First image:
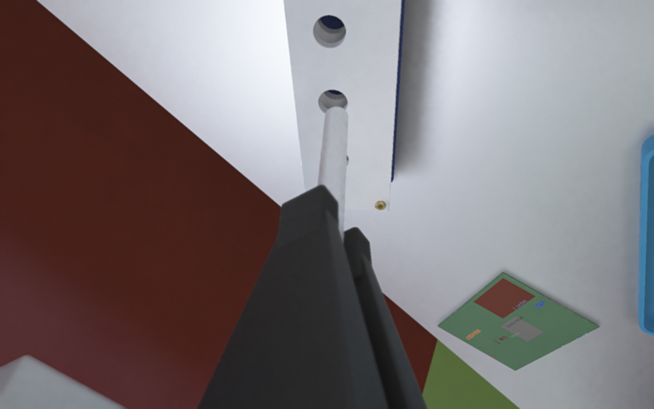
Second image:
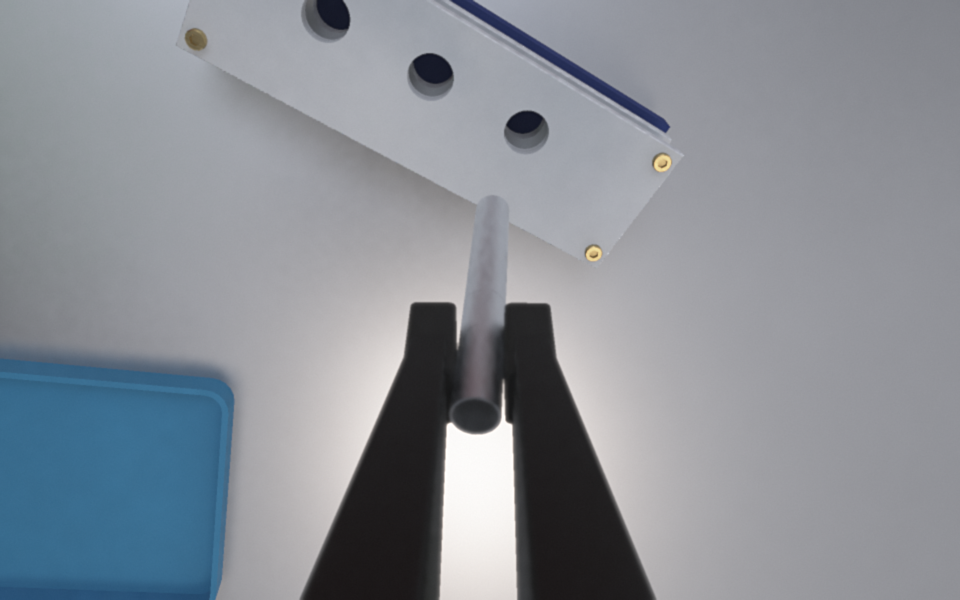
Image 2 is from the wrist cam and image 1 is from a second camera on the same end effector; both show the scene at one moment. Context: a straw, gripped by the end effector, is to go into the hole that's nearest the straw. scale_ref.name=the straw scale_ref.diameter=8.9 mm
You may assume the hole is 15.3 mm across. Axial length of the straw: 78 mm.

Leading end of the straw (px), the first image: (336, 116)
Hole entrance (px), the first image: (329, 32)
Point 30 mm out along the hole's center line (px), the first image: (321, 61)
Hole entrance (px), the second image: (526, 132)
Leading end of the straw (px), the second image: (492, 210)
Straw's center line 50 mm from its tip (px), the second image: (483, 319)
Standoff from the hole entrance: 57.1 mm
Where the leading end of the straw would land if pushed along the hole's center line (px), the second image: (490, 140)
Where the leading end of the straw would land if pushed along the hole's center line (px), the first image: (348, 51)
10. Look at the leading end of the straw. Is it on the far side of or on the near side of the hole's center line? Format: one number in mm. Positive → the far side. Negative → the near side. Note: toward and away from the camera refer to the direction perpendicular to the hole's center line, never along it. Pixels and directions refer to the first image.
6.9
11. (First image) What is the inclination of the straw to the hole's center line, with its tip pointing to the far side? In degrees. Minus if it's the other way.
-1
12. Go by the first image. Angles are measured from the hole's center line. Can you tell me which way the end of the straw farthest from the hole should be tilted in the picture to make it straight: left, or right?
Left
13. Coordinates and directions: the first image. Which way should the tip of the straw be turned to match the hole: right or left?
Right
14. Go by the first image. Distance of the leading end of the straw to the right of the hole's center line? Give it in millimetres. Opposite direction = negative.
10.3
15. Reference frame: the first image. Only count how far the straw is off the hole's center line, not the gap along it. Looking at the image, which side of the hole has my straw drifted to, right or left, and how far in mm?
Right, 10.3 mm
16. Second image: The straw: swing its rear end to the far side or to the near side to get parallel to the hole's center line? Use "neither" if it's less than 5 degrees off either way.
neither
